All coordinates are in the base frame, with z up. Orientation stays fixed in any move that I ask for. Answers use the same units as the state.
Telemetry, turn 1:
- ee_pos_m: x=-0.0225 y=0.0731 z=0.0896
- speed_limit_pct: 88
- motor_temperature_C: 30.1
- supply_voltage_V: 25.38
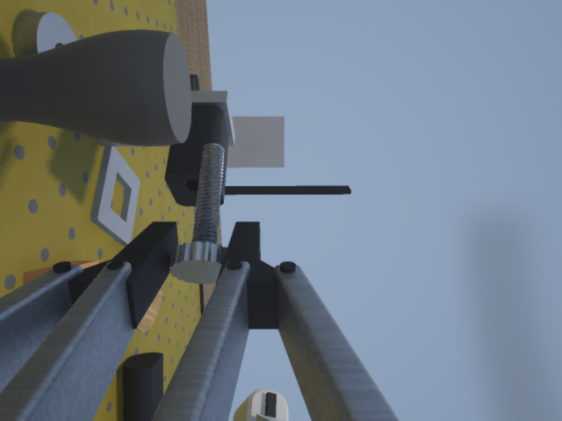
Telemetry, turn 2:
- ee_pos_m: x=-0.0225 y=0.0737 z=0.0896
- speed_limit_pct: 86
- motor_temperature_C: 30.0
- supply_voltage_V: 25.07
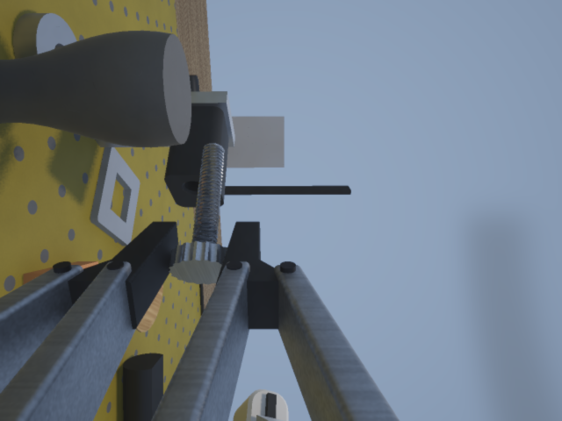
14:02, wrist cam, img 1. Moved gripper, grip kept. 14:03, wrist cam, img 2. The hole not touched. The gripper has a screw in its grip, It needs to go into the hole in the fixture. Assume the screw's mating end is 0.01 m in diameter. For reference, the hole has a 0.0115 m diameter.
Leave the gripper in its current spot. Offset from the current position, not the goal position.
x=0.0000 y=0.0000 z=0.0000
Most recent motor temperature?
30.0 C
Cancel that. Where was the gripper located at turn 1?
x=-0.0225 y=0.0731 z=0.0896
